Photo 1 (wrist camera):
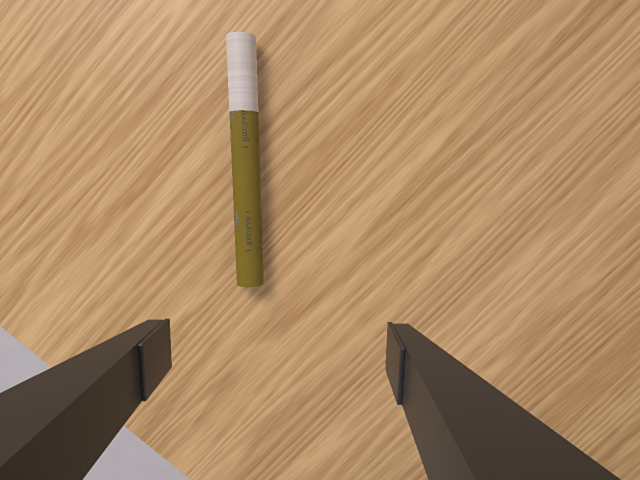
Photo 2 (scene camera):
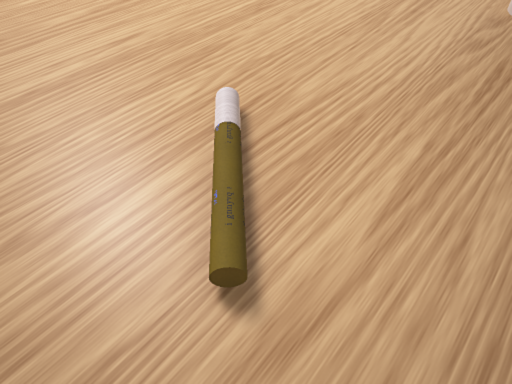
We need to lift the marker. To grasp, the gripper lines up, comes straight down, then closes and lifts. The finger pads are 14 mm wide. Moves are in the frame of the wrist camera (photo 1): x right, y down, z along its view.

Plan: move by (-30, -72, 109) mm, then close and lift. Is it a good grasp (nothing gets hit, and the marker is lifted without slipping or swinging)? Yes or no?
No
